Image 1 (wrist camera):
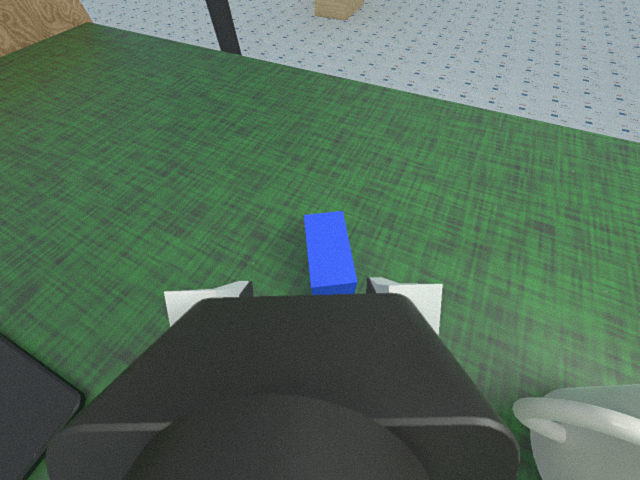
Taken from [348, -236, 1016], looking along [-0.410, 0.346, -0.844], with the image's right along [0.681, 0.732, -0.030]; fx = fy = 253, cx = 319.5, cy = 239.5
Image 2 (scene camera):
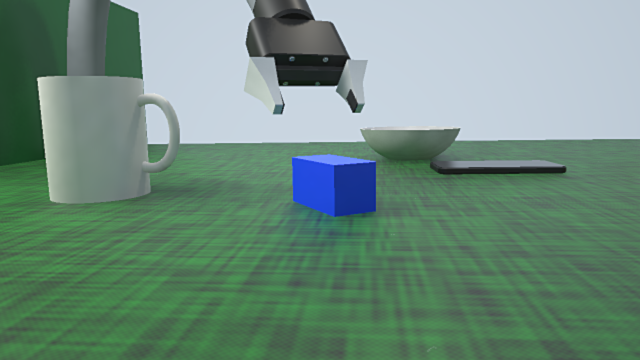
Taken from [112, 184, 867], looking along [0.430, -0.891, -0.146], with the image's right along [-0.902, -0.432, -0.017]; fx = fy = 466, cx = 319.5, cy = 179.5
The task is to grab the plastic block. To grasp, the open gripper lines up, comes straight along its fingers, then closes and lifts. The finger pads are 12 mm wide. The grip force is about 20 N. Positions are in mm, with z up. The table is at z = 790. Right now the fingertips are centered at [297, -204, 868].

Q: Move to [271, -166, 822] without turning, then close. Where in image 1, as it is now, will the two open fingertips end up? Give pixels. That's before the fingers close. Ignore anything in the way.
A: [285, 260] and [366, 257]

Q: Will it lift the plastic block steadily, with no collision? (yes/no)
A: yes
